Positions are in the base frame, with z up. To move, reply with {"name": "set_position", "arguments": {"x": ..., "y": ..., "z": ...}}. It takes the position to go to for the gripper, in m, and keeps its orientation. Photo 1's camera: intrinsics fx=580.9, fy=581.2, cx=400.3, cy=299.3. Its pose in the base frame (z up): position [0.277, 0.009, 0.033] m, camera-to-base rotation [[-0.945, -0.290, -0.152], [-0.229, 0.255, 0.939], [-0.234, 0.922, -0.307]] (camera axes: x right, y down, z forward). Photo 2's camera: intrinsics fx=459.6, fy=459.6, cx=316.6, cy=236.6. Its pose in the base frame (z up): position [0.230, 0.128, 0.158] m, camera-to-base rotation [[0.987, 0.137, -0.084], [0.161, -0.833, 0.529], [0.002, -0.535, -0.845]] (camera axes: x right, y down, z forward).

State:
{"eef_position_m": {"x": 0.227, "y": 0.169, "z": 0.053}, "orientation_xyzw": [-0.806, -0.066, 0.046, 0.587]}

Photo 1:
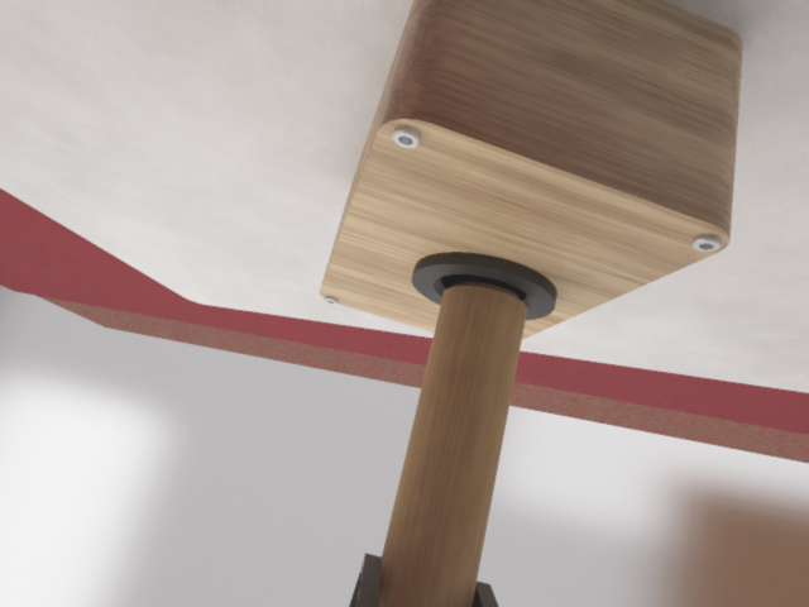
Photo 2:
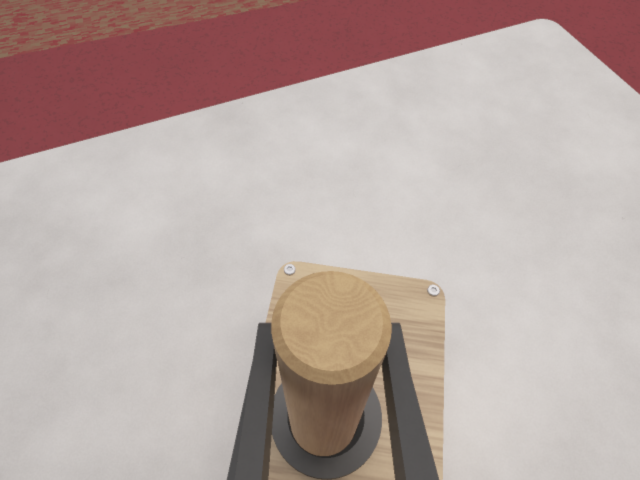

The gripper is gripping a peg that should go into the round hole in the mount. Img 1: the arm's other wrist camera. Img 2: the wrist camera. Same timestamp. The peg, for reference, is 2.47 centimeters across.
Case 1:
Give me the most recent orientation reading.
[-0.806, -0.066, 0.046, 0.587]
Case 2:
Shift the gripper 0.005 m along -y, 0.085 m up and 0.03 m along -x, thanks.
{"name": "set_position", "arguments": {"x": 0.197, "y": 0.164, "z": 0.138}}
